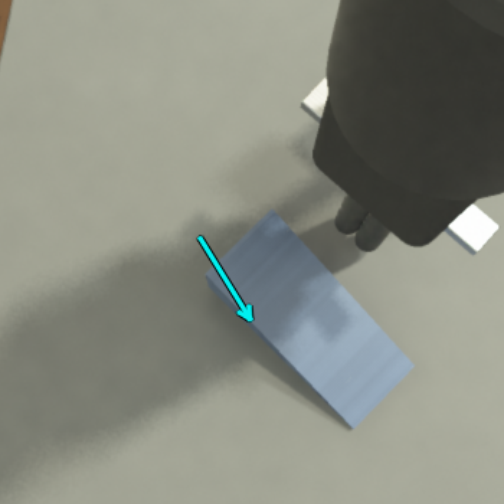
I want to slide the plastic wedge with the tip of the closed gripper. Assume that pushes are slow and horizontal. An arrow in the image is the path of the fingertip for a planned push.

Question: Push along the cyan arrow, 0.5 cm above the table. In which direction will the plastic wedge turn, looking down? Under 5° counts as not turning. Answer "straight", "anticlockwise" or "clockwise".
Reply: anticlockwise

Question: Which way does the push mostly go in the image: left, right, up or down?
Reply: down
